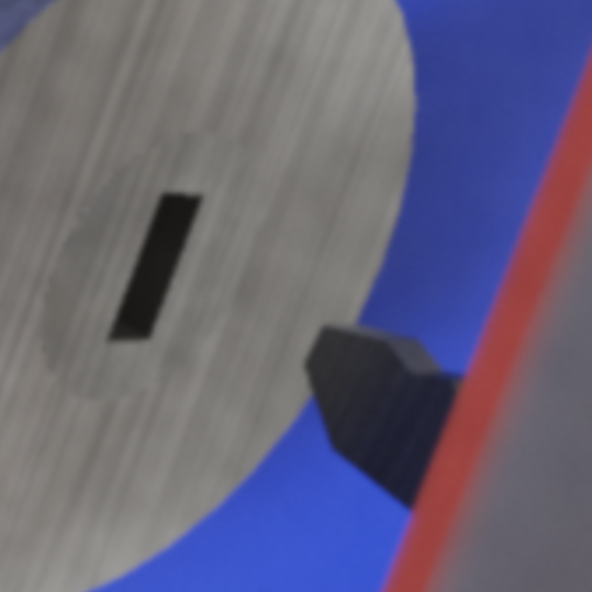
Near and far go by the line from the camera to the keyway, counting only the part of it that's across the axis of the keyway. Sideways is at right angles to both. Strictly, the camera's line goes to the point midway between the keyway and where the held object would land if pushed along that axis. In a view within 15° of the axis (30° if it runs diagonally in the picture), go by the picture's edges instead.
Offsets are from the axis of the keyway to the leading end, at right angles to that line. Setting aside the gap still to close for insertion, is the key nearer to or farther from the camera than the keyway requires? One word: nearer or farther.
farther
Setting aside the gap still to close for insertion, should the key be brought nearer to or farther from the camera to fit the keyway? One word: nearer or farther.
nearer
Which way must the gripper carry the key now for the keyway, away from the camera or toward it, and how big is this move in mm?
Toward the camera, 2.9 mm.
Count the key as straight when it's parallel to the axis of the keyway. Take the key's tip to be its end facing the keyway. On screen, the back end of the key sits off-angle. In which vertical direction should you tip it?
Up
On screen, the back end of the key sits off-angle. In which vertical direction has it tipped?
Down
